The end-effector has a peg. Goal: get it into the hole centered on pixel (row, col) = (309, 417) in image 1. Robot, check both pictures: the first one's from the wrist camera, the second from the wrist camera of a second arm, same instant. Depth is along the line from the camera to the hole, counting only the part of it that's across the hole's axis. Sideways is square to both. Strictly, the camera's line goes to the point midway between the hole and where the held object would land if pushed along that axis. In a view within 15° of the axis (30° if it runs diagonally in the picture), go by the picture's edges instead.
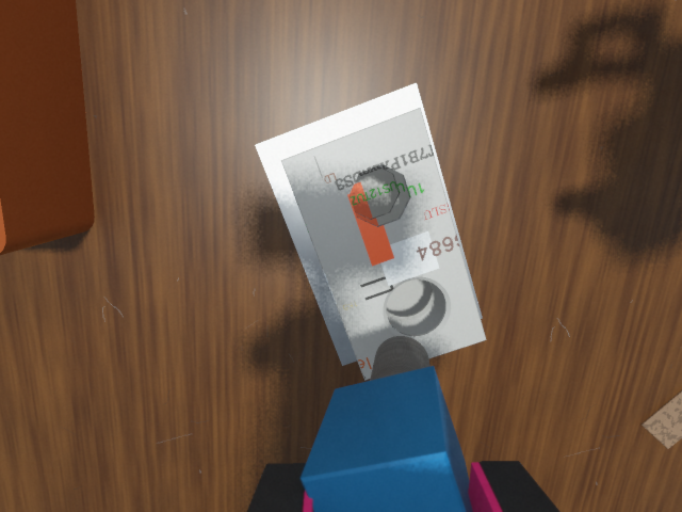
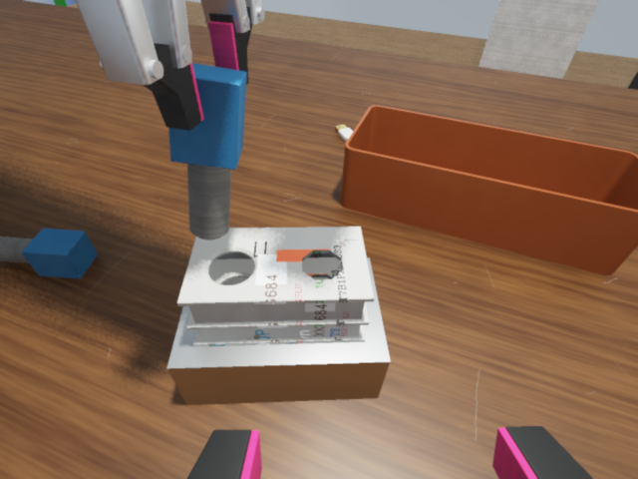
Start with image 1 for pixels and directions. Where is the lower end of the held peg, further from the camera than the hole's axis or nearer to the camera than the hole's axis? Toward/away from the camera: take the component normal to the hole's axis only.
Further
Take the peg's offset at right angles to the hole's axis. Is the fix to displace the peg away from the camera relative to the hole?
No
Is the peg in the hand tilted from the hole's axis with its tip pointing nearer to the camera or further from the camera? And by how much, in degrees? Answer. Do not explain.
10 degrees further
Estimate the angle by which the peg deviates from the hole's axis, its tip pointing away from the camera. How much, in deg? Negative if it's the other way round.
10
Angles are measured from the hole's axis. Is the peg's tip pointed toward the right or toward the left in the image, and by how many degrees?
Toward the right, 9°
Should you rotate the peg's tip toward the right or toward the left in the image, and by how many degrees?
Toward the left, 9°
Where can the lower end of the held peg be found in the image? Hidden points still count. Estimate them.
[401, 359]
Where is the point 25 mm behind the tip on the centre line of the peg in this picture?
[400, 395]
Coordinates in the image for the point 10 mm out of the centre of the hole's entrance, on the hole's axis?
[424, 320]
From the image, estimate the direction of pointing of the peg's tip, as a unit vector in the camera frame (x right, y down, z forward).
[0.20, -0.17, 0.97]
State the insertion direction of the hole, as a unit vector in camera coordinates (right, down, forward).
[-0.02, -0.25, 0.97]
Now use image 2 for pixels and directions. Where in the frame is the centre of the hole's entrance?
[231, 265]
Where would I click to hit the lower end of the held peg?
[209, 231]
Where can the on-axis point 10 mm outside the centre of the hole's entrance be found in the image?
[228, 251]
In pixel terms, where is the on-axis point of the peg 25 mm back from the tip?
[209, 183]
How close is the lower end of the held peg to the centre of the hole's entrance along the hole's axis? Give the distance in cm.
1.17 cm
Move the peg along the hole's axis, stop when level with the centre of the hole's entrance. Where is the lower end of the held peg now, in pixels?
[213, 248]
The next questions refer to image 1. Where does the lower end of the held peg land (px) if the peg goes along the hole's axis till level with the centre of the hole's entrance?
[395, 343]
